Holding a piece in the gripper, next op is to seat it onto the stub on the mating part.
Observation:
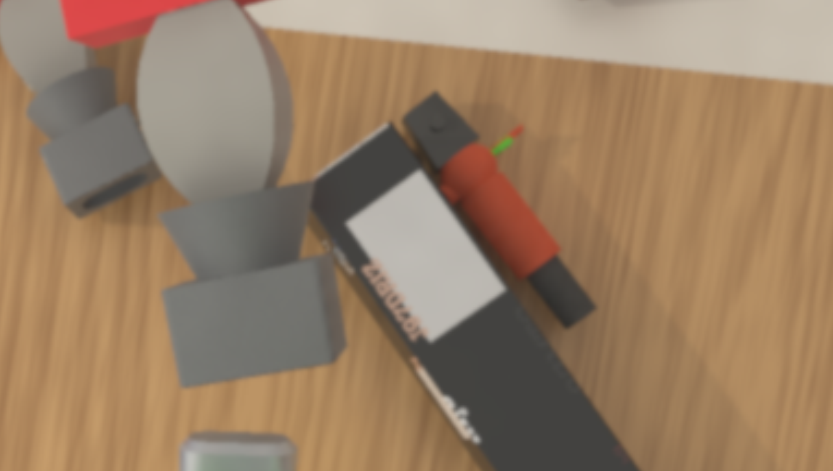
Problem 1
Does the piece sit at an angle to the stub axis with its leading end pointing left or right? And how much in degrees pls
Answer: 12° right
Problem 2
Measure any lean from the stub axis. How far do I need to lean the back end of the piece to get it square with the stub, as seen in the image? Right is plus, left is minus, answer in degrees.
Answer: 12°
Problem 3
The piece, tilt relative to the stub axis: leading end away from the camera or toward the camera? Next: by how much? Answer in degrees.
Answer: 1° toward
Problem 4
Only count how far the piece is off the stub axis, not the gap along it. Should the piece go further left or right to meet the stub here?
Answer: left
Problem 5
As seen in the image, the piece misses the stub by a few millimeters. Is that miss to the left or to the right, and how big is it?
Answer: To the right, 4.0 mm
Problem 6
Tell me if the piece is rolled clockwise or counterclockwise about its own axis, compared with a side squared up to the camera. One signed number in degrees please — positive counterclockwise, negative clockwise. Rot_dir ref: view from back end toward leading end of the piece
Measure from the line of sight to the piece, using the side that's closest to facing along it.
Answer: -12
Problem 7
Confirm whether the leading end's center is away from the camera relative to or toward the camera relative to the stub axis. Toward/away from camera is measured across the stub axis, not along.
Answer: away
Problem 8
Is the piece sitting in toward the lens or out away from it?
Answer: out
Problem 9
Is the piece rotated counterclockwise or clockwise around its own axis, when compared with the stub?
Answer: clockwise
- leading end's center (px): (265, 367)
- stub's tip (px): (238, 437)
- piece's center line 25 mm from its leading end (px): (237, 209)
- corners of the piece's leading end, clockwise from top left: (178, 389), (204, 371), (348, 346), (335, 363)
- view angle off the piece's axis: 83°
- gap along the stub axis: 8.1 mm
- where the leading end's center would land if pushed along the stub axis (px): (264, 417)
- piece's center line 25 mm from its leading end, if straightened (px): (270, 205)
